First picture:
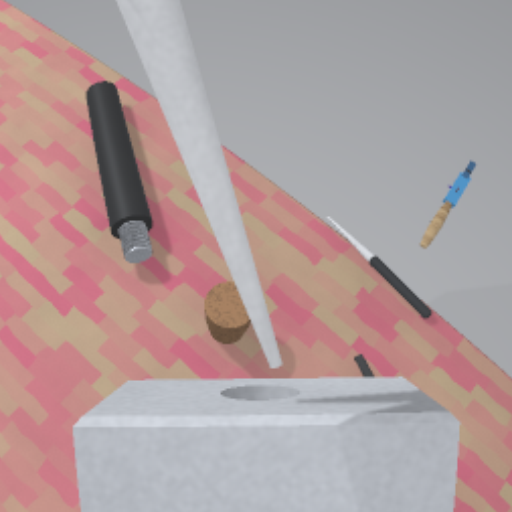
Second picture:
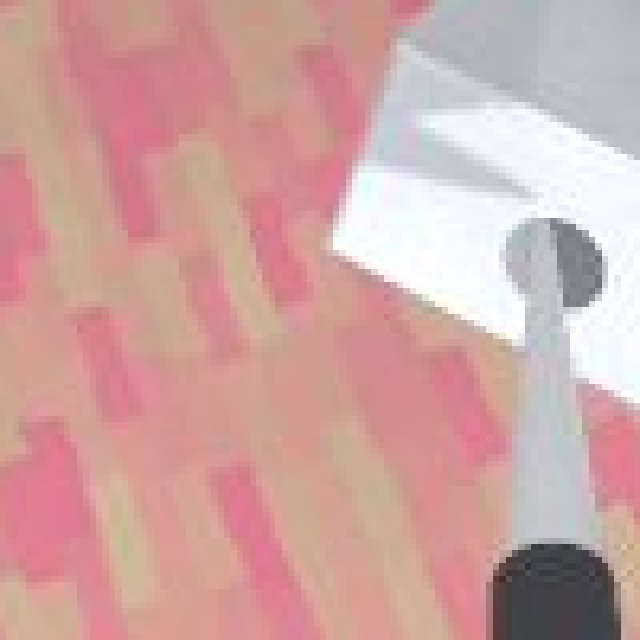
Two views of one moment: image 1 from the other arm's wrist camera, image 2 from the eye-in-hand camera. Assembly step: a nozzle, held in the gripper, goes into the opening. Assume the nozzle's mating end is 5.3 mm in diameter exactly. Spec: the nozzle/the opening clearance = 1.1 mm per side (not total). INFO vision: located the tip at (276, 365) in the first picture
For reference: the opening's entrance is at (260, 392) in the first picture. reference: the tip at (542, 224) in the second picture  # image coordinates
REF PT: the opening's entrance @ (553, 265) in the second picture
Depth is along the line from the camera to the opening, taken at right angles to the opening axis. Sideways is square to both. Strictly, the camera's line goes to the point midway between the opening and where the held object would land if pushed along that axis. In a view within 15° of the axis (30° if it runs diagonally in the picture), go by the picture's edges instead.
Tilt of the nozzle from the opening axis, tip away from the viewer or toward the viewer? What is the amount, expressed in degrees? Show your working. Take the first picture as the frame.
If it were straight, the nozzle would be seen about 82° from end-on
It's seen about 75° from end-on
Its tail end leans 82 - 75 = 7° toward the viewer, so its tip points away from the viewer
So: Away, 7°
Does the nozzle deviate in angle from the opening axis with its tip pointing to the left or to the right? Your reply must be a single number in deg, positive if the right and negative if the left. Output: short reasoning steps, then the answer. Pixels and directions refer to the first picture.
Tip at (276, 365)
30 mm back along its center line: (157, 26)
If it were straight, that would be at (273, 21)
The difference has a component of 111.9 px to the left
At about 12.02 px/mm, that's 111.9 / 12.02 = 9.3 mm
Its tail end leans asin(9.3 / 30) = 18° that way, so its tip points to the right
So: +18
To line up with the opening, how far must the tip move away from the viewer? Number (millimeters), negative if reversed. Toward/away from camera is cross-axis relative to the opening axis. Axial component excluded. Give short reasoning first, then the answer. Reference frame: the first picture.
The first picture: tip at (276, 365), opening at (260, 392)
The second picture: tip at (542, 224), opening at (553, 265)
Let g be the gap along the axis, d the offset away from the first picture's camera, and s the offset to the right in the first picture
s ≈ 1.4 mm
In the first picture it looks 2.2 mm out along the axis: 0.98 g + 0.19 d = 2.2
In the second picture it looks -1.8 mm out along the axis: 0.58 g + 0.81 d + 0.11 s = -1.8
Solving: g = 3.1 mm, d = -4.7 mm
So: +4.7
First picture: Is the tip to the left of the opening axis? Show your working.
Tip at (276, 365), opening at (260, 392)
Gap along the axis ≈ 3.1 mm
Pushed straight in, it lands at (276, 402)
Its miss has a component of 16.2 px to the right
Scale that way ≈ 11.3 px/mm
Offset = 16.2 / 11.3 = 1.4 mm
So: No
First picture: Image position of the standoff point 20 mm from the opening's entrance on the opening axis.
(258, 174)
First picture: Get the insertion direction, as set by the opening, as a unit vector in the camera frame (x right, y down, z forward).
[0.01, 0.99, 0.16]
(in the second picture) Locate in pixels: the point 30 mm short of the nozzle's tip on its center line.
(550, 504)
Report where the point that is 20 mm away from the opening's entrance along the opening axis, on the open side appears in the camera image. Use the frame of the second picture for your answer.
(447, 426)
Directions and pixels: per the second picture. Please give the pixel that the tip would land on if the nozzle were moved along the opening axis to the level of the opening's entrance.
(558, 202)
